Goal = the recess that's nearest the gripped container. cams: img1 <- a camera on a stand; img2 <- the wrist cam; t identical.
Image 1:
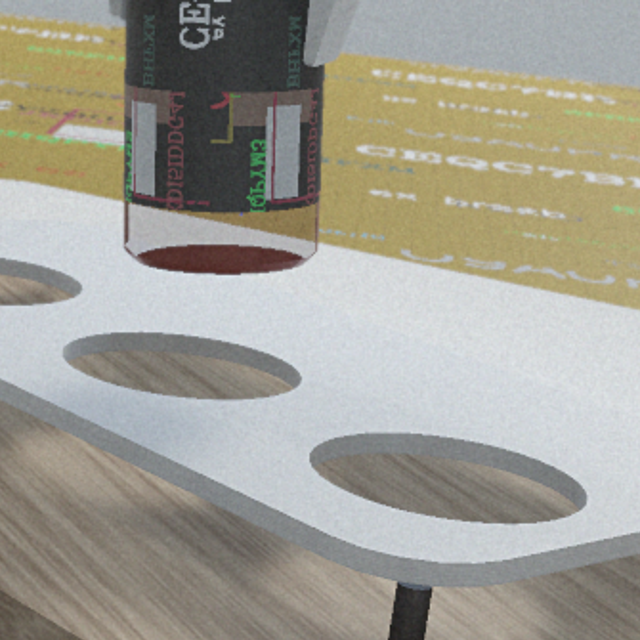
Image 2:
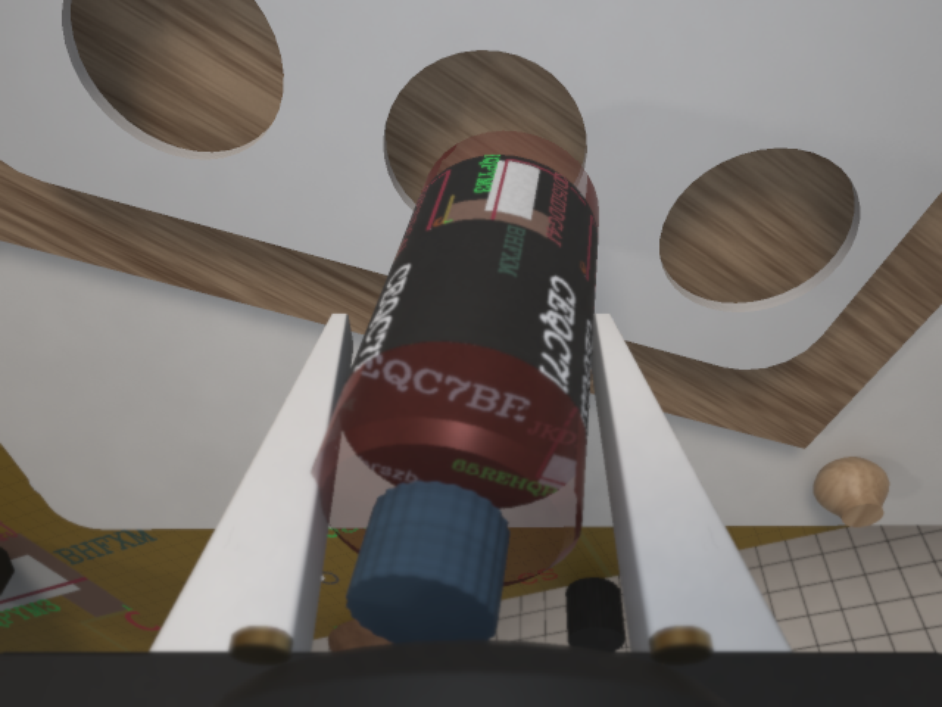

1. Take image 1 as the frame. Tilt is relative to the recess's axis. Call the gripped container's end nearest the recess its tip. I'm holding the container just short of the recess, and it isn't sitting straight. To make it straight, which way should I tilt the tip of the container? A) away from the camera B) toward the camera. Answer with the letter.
A

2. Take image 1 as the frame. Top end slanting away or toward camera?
away

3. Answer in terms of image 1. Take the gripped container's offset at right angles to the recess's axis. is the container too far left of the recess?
no

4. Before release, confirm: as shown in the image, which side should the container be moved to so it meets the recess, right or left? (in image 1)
Left

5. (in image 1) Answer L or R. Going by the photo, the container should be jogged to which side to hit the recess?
L

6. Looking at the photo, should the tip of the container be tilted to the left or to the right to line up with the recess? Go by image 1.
To the left.

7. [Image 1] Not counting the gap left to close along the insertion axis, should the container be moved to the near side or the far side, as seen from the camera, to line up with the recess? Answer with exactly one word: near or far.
far

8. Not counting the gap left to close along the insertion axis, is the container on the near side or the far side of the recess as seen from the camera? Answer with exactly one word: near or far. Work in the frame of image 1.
near

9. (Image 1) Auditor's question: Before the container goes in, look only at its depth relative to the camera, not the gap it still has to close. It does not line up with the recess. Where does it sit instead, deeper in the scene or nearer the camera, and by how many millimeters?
Nearer the camera, 3.8 mm
